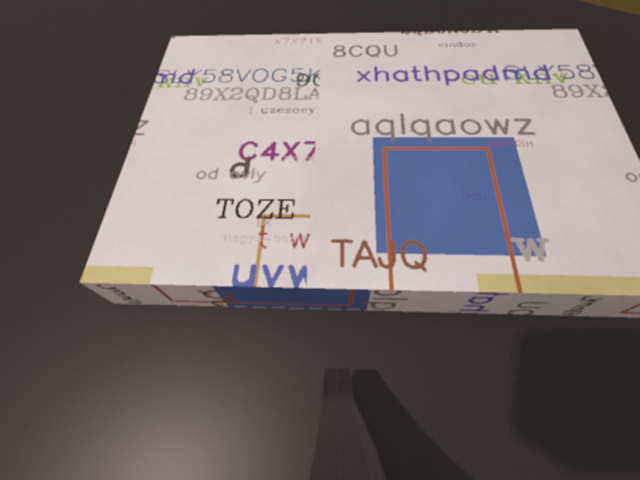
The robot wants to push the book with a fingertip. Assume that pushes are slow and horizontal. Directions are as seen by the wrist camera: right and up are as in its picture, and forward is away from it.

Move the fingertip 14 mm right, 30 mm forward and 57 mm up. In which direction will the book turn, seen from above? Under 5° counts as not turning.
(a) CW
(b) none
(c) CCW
b

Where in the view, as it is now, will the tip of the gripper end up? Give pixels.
(368, 211)

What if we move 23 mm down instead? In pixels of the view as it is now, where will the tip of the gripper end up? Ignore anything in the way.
(337, 446)

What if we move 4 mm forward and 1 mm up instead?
(336, 369)
